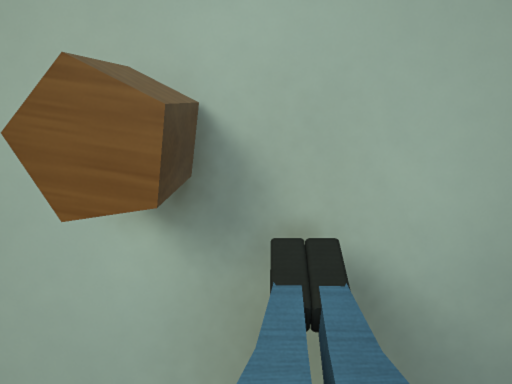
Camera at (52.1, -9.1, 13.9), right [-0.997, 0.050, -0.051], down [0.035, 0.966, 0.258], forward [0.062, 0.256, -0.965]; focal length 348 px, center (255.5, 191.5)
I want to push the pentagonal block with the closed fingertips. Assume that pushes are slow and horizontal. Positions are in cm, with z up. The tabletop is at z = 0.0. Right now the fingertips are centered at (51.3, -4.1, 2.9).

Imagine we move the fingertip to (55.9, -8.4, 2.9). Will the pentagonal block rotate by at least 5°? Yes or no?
Yes

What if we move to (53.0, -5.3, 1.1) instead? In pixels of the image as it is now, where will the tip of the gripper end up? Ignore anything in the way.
(256, 202)

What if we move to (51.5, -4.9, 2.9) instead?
(297, 226)
